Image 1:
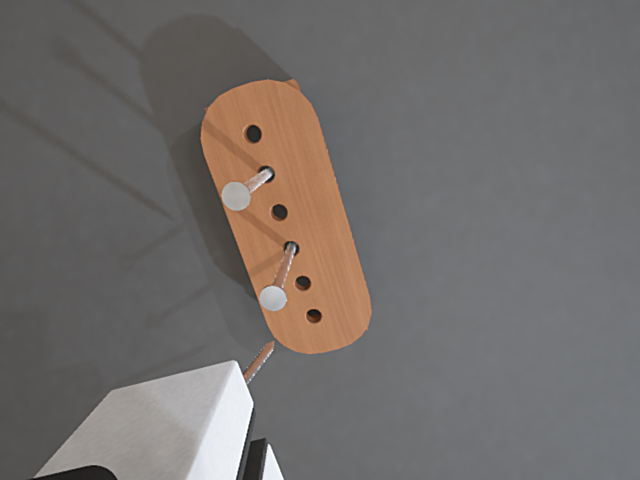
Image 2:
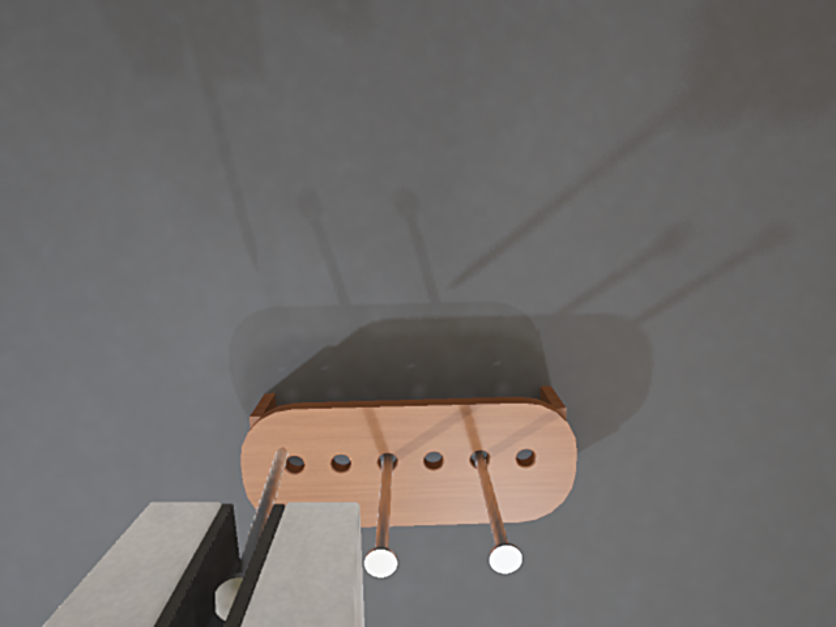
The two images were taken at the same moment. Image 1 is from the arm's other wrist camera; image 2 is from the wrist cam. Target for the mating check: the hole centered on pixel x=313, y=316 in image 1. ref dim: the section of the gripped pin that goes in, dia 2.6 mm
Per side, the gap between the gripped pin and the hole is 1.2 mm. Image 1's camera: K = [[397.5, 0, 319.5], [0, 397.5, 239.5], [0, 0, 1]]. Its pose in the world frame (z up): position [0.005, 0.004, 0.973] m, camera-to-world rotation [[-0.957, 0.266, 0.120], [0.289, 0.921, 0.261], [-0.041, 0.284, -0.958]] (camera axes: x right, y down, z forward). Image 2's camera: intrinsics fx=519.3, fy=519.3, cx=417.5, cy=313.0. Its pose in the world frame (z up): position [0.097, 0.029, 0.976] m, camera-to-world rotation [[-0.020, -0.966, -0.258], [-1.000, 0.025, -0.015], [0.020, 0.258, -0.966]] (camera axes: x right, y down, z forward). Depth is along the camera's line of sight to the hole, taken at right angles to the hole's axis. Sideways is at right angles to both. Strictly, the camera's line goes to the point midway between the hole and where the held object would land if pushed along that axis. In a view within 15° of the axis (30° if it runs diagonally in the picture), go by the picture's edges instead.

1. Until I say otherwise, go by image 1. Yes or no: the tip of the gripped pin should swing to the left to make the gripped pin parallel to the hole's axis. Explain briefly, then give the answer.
Tip at (273, 341)
10 mm back along its center line: (260, 358)
If it were straight, that would be at (267, 361)
The difference has a component of 7.7 px to the left
At about 3.78 px/mm, that's 7.7 / 3.78 = 2.0 mm
Its back end leans asin(2.0 / 10) = 12° that way, so its tip points to the right
So: Yes

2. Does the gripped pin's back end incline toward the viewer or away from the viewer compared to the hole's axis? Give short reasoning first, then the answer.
Tip at (273, 341)
10 mm back along its center line: (260, 358)
If it were straight, that would be at (267, 361)
The difference has a component of 1.4 px toward the viewer
At about 3.27 px/mm, that's 1.4 / 3.27 = 0.4 mm
Its back end leans asin(0.4 / 10) = 2° that way, so its tip points away from the viewer
So: Toward

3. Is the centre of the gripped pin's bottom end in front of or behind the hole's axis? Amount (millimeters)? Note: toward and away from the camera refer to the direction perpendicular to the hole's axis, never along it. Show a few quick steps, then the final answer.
Image 1: tip at (273, 341), hole at (313, 316)
Image 2: tip at (283, 447), hole at (294, 465)
Let g be the gap along the axis, d the offset away from image 1's camera, and s the offset to the right in image 1
s ≈ -10.2 mm
In image 1 it looks 8.5 mm out along the axis: 0.46 g + 0.88 d + 0.08 s = 8.5
In image 2 it looks -2.7 mm out along the axis: 0.55 g - 0.07 d + 0.84 s = -2.7
Solving: g = 11.3 mm, d = 4.7 mm
So: 4.7 mm behind
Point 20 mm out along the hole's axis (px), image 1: (309, 351)
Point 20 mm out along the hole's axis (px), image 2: (274, 516)
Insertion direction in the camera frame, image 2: [-0.02, -0.26, 0.97]
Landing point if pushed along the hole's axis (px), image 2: (294, 424)
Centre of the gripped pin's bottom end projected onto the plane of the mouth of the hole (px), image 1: (279, 322)

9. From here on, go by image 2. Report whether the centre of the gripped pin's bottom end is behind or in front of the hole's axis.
In front

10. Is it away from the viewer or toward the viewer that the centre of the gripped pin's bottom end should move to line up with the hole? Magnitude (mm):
10.5 mm away
